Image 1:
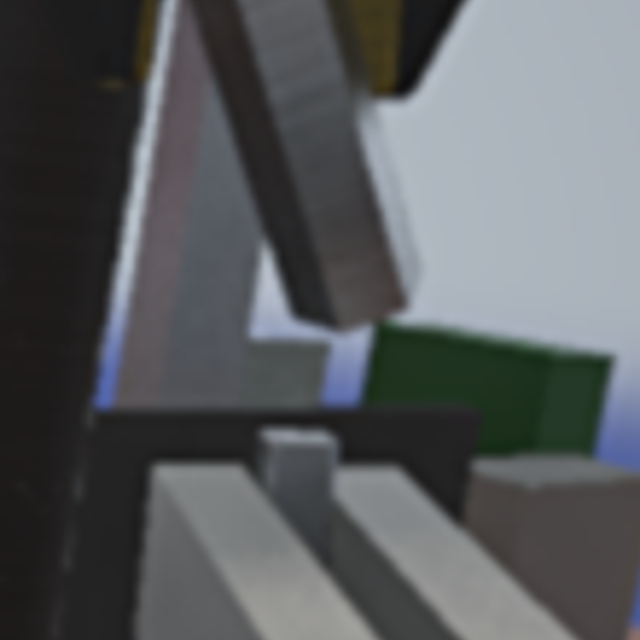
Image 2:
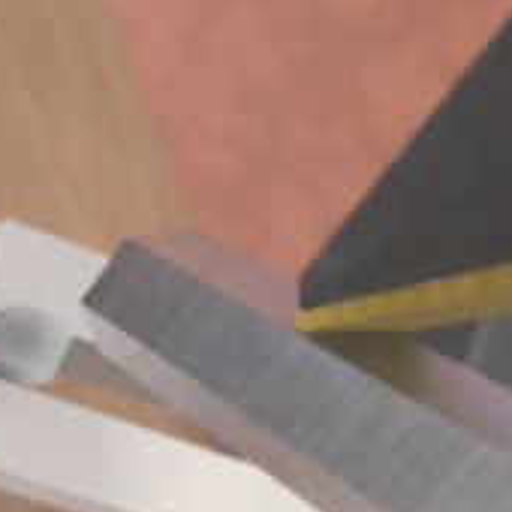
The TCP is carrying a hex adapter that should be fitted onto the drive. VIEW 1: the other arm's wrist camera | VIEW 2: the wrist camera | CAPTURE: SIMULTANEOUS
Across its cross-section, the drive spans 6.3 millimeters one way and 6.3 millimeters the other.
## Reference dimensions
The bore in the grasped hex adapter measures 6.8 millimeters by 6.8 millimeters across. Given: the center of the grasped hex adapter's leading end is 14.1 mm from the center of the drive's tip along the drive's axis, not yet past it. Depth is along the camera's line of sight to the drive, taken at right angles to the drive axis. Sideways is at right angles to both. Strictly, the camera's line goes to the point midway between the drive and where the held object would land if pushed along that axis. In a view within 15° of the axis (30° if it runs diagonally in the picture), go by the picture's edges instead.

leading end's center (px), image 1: [357, 298]
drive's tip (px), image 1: [297, 436]
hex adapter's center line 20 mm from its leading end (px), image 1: [303, 117]
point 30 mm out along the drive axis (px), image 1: [323, 132]
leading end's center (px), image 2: [144, 290]
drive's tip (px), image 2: [35, 341]
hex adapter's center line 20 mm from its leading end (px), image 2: [311, 393]
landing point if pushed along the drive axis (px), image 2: [70, 314]
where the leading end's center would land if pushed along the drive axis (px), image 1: [344, 442]

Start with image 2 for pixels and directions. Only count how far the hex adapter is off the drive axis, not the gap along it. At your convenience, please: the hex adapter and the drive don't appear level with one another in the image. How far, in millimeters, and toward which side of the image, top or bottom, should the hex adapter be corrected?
Toward the bottom, 2 mm

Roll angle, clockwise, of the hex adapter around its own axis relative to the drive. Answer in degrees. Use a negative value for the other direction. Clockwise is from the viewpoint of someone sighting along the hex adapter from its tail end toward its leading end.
-1

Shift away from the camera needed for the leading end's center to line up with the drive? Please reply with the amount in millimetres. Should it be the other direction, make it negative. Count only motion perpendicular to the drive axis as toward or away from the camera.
-4

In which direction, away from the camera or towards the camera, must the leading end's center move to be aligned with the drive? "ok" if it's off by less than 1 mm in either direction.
towards

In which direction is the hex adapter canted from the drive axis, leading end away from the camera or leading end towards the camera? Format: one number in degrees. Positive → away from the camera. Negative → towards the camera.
-1

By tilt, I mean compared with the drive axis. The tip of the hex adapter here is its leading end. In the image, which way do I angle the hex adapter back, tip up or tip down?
Tip down

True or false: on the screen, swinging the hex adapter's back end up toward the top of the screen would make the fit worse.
False
